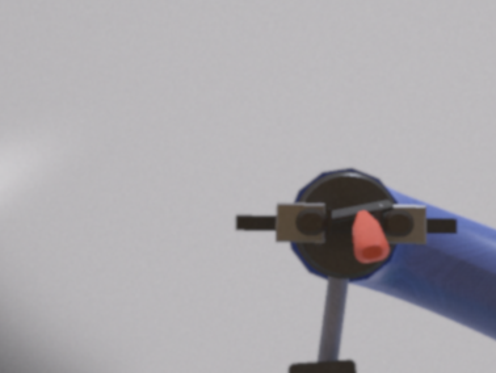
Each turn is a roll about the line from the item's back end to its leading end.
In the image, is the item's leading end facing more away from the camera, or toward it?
Toward
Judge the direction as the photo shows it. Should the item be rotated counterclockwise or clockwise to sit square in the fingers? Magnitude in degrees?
Clockwise, 12°
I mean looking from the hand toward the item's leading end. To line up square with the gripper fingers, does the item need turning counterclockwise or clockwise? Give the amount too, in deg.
Counterclockwise, 12°
